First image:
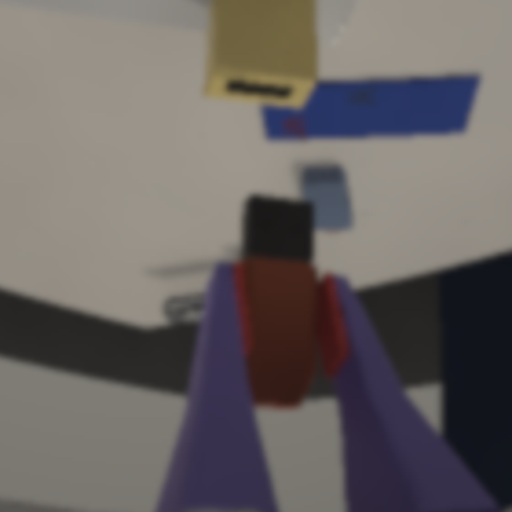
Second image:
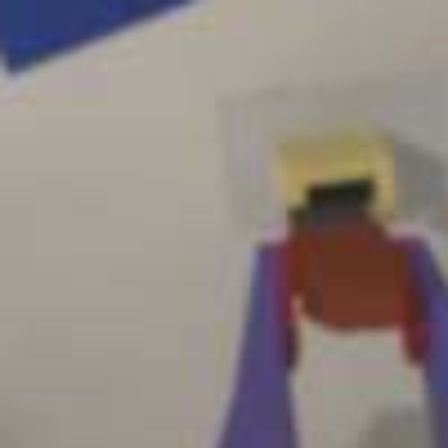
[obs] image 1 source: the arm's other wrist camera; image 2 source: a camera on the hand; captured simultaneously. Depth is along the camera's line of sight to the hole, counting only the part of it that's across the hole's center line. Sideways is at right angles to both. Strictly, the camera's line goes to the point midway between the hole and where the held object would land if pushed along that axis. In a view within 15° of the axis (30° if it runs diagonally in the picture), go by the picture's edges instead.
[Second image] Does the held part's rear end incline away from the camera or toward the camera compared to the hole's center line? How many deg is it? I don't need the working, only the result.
0.1 degrees toward
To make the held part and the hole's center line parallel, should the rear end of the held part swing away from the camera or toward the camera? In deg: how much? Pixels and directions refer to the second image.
0.1 degrees away
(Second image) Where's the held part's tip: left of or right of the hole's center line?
Left
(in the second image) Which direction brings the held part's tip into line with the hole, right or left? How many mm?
4 mm right
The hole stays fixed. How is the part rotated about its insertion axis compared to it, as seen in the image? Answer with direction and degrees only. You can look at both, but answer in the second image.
clockwise 6.5 degrees
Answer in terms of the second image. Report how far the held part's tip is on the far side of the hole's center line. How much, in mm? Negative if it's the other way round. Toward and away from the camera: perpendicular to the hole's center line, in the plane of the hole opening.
-4
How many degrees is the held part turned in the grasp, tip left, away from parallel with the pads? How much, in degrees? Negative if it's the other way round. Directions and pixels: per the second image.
-0.8
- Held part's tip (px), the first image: (278, 201)
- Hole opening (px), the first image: (259, 89)
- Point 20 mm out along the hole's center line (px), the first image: (255, 190)
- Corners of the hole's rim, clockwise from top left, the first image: (228, 79), (295, 87), (288, 99), (223, 91)
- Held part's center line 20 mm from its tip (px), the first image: (274, 310)
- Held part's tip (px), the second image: (326, 218)
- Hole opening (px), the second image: (341, 194)
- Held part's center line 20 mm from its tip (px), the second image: (345, 264)
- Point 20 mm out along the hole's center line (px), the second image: (359, 231)
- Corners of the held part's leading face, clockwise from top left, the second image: (287, 205), (366, 203), (365, 230), (286, 233)
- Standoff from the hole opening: 20 mm
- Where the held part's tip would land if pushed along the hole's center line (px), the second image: (311, 181)
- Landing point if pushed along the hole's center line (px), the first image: (280, 99)
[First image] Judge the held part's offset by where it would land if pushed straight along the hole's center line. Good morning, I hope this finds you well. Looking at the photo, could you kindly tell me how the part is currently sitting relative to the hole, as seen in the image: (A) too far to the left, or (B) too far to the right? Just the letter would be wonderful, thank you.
B
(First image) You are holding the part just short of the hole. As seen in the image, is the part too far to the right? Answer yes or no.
Yes
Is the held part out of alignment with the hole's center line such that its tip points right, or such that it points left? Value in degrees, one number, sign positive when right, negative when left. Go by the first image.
0.0
